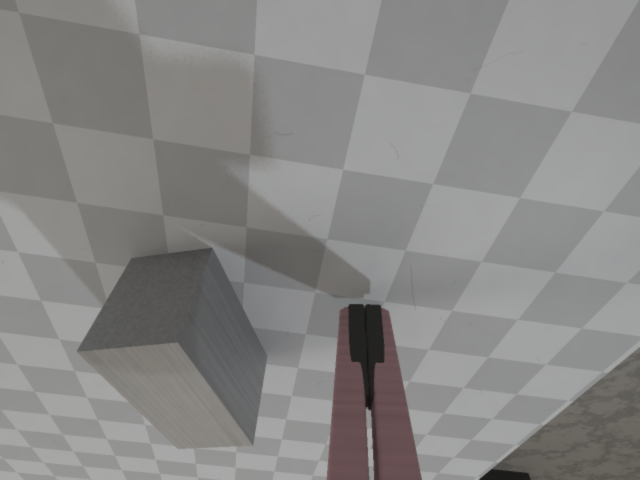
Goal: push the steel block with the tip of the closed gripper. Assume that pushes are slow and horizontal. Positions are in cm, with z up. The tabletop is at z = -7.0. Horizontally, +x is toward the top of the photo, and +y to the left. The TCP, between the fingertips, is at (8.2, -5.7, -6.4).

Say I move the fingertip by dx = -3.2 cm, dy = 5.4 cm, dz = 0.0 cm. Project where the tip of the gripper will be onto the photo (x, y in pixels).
(215, 362)

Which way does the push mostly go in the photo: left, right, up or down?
left

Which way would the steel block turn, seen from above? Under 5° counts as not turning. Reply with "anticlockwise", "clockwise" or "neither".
clockwise

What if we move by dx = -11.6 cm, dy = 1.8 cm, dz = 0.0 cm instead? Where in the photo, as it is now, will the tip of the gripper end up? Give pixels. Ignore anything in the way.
(312, 454)

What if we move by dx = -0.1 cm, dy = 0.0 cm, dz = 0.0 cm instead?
(363, 313)
